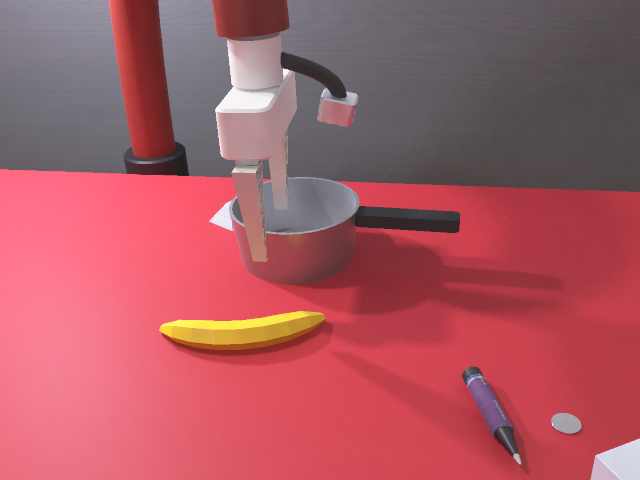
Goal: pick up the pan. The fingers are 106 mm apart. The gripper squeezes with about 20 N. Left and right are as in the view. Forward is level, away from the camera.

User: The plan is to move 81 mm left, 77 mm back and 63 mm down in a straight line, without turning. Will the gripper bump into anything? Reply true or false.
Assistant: true
